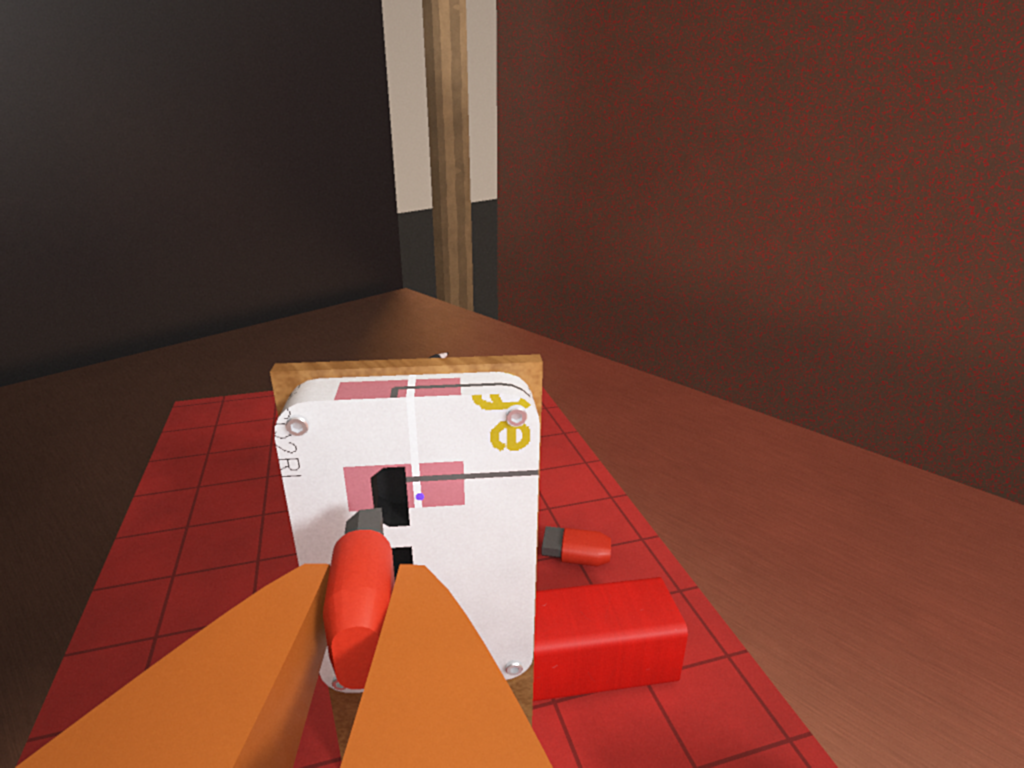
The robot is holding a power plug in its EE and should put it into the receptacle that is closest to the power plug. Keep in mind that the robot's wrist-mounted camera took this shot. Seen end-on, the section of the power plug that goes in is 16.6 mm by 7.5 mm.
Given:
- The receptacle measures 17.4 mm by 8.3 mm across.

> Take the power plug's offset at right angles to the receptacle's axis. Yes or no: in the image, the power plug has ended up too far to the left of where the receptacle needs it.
Yes
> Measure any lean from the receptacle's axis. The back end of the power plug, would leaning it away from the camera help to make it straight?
Yes
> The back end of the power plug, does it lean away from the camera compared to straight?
No
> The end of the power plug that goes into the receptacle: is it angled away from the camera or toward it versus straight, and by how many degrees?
Away from the camera, 6.1°
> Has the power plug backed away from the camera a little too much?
Yes
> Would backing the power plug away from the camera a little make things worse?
Yes
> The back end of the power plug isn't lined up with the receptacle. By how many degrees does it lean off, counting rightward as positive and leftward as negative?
+3.0°
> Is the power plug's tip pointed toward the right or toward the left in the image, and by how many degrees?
Toward the left, 3.0°
